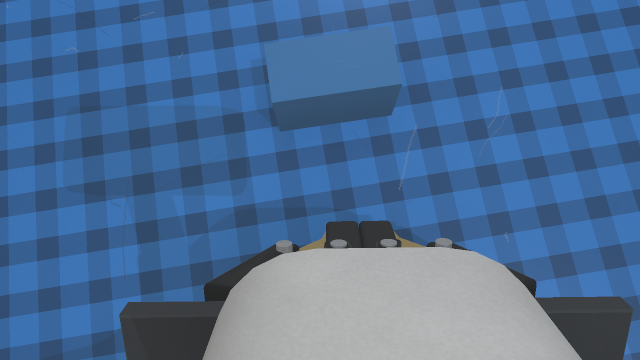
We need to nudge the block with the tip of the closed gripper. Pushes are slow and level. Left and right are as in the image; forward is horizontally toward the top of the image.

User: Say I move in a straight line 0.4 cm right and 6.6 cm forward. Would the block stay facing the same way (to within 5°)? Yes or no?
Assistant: No

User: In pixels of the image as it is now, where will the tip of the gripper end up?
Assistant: (367, 56)

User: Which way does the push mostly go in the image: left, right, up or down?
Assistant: up

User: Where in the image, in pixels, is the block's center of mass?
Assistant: (331, 82)

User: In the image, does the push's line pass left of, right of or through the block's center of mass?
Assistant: Right of it

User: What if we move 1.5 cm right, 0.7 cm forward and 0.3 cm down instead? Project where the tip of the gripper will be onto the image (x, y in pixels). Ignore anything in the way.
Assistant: (401, 222)
